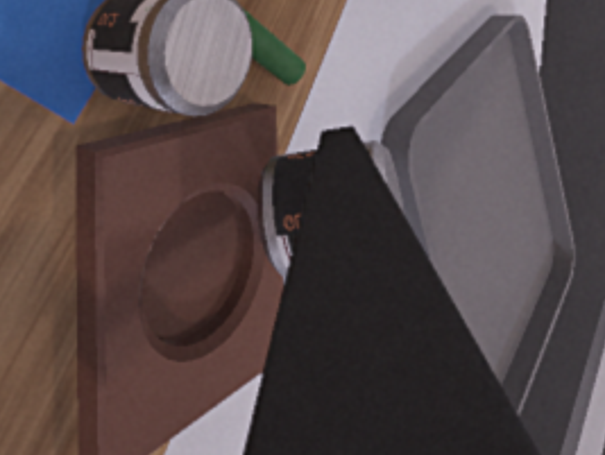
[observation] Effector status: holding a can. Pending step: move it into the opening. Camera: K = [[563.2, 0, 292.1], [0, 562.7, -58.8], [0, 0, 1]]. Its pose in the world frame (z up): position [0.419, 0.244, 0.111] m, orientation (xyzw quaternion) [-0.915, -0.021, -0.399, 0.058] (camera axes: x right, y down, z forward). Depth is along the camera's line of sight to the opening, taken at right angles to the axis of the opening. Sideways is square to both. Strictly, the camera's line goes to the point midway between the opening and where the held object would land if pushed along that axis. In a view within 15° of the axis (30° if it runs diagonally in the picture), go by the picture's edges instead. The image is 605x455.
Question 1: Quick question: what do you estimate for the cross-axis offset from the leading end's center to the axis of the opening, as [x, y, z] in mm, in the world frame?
[-11.4, -10.0, 0.0]
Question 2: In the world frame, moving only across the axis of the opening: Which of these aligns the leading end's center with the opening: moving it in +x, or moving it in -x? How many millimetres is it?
-x, 11.4 mm
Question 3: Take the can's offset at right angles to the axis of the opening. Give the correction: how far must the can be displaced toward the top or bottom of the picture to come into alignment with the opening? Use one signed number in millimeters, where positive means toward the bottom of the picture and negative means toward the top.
+14.4 mm
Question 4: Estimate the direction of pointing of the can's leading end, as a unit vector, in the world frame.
[-0.47, -0.19, -0.86]
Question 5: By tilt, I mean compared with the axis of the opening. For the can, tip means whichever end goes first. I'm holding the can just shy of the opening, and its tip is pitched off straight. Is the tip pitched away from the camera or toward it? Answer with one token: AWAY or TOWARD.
TOWARD
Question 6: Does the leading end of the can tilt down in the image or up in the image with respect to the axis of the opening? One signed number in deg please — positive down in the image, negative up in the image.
24
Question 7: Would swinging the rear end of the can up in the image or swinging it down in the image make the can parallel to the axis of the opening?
Down
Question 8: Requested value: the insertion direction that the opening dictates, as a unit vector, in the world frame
[0.00, 0.00, -1.00]
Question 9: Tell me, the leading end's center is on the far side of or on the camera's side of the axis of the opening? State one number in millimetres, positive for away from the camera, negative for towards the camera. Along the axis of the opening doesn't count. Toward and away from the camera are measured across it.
4.9
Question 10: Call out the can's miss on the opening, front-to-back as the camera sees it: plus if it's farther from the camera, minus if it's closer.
+4.9 mm
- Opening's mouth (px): (208, 268)
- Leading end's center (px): (273, 214)
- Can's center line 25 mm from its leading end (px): (382, 200)
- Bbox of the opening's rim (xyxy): [148, 193, 259, 350]
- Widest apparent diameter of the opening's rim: 164 px
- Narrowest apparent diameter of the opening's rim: 102 px
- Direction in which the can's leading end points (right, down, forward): [-0.95, 0.23, 0.21]
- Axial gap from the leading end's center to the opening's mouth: 8.4 mm
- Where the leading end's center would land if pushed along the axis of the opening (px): (247, 206)
